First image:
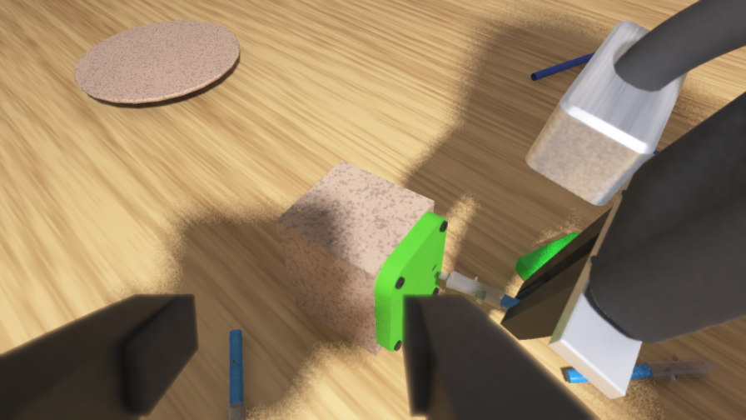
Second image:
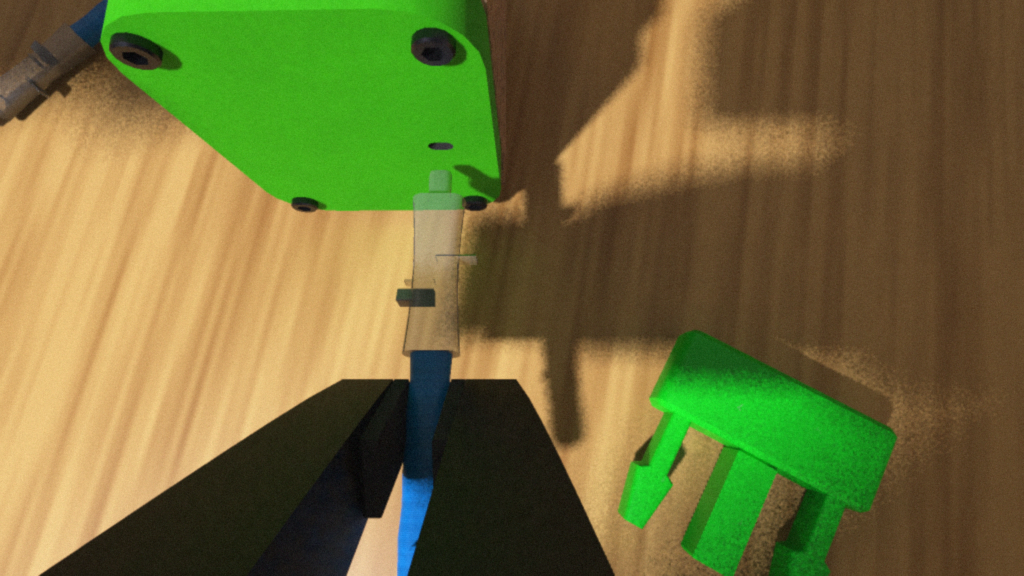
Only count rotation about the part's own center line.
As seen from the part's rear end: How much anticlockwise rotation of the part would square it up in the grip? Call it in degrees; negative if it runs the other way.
0
